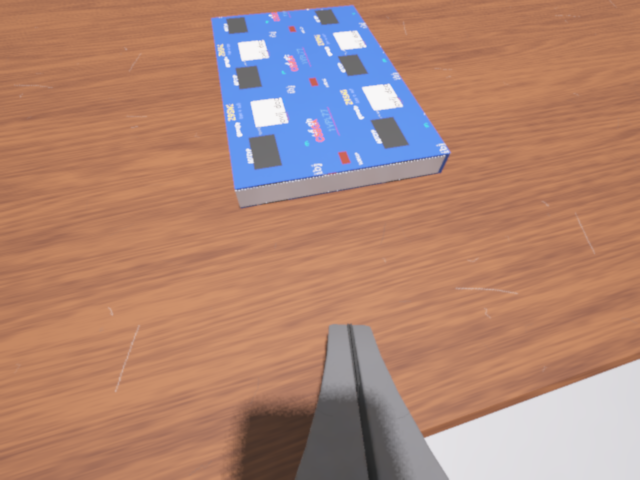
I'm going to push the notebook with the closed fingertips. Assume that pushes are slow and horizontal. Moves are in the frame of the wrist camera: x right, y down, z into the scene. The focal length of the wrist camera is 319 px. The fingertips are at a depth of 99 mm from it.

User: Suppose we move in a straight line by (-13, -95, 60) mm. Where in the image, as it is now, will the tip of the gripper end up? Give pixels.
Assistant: (312, 105)

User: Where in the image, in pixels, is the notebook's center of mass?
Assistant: (309, 84)

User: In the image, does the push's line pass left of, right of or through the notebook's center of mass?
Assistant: Through it

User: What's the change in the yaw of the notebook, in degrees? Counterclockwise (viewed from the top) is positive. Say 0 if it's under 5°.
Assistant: 0
